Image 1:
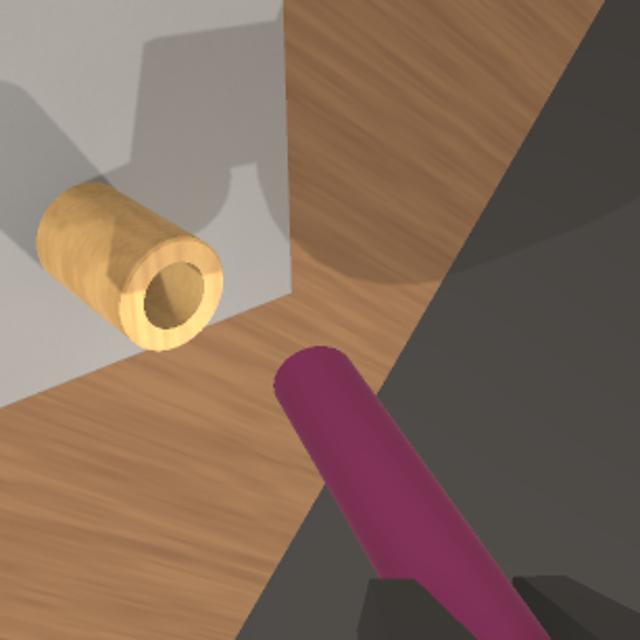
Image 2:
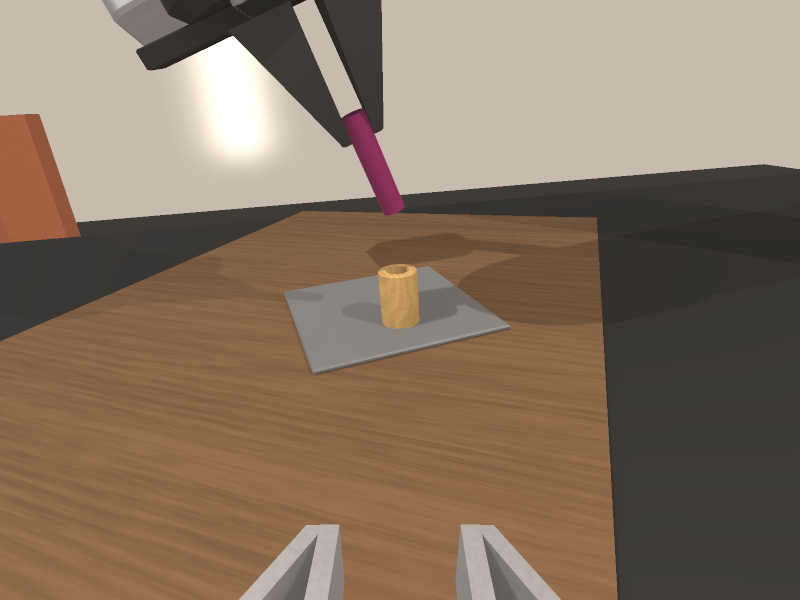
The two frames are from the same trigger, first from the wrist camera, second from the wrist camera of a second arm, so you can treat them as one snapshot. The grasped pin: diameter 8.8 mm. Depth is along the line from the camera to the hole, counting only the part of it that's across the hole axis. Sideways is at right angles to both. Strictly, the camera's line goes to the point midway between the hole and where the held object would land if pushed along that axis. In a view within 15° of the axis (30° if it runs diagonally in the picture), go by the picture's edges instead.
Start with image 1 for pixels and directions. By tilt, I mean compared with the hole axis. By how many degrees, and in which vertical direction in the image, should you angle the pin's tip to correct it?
17° down
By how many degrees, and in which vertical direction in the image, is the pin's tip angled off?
17° up
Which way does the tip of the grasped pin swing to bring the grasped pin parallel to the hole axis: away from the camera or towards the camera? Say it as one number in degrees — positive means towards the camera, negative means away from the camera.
13
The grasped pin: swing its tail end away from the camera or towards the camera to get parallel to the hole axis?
away
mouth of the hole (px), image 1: (174, 295)
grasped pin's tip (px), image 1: (313, 380)
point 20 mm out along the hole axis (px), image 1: (279, 368)
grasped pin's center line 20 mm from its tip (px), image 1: (400, 515)
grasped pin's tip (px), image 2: (394, 209)
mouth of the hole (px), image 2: (397, 270)
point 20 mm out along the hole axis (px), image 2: (394, 222)
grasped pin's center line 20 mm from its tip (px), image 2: (373, 162)
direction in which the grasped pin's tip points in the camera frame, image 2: [0.37, 0.78, 0.51]
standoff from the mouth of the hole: 25 mm
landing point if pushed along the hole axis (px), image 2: (398, 269)
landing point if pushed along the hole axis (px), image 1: (177, 288)
